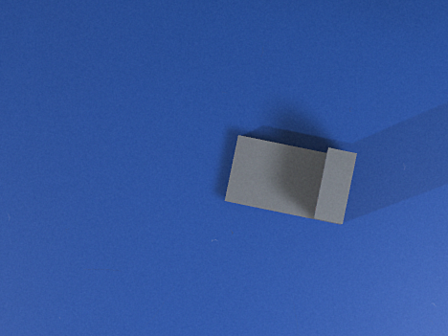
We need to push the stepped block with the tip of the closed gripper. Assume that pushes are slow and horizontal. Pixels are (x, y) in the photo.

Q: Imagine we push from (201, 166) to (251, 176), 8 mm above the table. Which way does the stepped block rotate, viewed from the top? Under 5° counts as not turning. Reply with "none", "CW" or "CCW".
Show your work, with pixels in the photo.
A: In the photo, it goes mostly right.
The center of mass is at (309, 183).
The push's line passes through the center of mass.
Pushing right, through the center of mass, slides it with almost no turn.
Answer: none
